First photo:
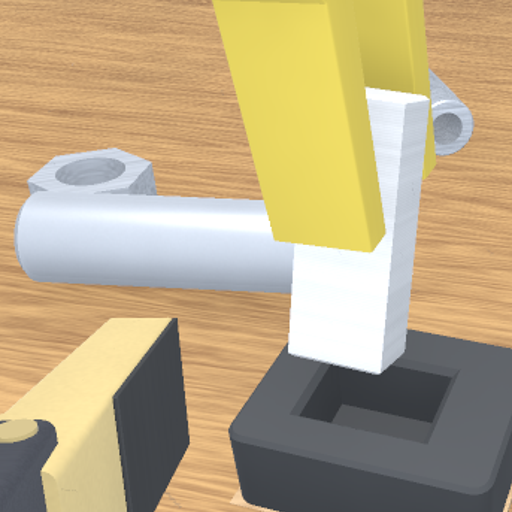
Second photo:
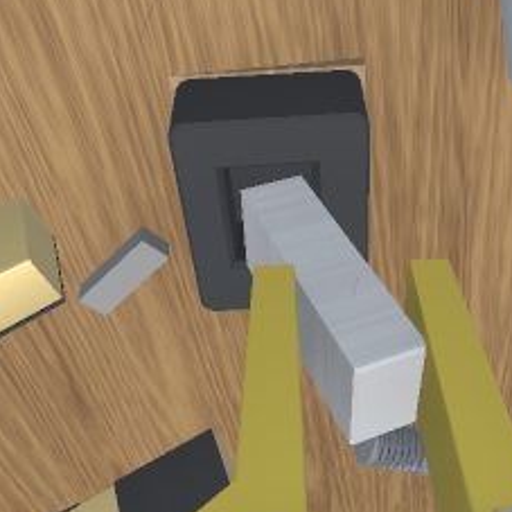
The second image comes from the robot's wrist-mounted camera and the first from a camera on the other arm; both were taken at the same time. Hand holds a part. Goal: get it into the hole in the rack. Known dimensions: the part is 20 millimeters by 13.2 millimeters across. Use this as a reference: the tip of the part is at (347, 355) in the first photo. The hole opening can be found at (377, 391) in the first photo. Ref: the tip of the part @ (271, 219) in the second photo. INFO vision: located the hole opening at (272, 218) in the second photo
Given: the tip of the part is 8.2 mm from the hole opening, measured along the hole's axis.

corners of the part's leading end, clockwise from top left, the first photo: (292, 355), (318, 337), (399, 355), (378, 374)
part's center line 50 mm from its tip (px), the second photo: (379, 384)
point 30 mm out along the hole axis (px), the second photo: (274, 311)
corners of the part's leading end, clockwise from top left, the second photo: (242, 190), (296, 176), (297, 245), (248, 259)
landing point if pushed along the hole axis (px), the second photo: (271, 196)
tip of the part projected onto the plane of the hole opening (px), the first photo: (350, 385)

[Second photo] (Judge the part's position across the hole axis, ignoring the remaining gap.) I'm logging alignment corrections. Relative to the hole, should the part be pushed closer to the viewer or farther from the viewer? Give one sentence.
It should be pushed farther from the viewer.

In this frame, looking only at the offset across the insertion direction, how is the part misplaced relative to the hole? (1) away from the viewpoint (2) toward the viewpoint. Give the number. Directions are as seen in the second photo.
2

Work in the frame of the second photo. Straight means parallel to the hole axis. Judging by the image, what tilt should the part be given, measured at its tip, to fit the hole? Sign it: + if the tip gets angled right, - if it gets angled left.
21°

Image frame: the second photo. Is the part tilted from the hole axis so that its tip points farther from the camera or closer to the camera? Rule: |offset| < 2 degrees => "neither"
neither

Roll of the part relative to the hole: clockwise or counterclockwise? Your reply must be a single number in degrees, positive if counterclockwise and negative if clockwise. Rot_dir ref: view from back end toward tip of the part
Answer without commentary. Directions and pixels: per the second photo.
-2

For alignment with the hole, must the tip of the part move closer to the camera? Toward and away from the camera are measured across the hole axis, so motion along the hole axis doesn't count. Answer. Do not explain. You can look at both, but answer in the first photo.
yes

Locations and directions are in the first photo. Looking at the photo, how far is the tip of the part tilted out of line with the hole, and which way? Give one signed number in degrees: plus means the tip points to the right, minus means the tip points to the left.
-9°

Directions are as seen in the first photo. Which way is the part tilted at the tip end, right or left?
Left
